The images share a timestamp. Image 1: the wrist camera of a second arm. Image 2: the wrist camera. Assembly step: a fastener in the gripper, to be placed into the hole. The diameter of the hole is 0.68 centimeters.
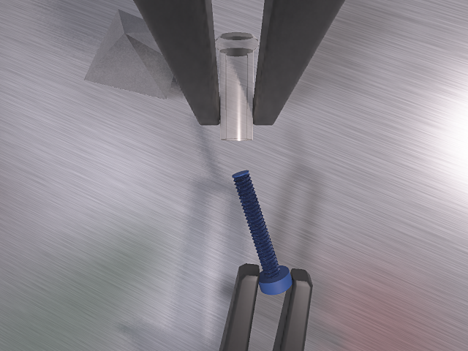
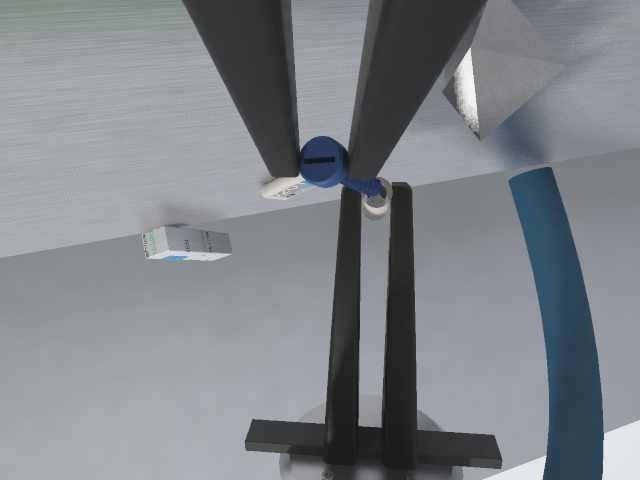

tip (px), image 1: (240, 172)
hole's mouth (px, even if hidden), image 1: (236, 139)
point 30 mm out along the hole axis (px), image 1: (236, 229)
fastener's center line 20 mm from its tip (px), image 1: (258, 229)
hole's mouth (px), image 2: (376, 192)
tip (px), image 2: (373, 187)
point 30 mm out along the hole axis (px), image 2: (378, 174)
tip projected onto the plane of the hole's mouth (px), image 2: (373, 193)
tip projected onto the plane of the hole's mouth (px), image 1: (240, 139)
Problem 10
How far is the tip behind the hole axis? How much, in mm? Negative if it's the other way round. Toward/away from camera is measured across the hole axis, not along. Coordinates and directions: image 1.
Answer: -0.3
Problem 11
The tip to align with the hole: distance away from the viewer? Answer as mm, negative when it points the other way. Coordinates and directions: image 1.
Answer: 0.3
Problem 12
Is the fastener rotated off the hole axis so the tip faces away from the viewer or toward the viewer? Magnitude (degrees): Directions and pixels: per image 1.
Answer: 0°
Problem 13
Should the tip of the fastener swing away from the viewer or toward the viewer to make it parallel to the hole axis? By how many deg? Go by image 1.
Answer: 0°
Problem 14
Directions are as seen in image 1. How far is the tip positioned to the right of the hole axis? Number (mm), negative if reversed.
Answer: 1.2
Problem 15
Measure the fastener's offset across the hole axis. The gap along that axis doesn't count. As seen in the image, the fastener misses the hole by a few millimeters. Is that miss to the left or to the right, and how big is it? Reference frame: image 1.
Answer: To the right, 1.2 mm
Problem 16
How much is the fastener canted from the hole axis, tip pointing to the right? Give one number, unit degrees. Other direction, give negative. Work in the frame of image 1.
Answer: -18
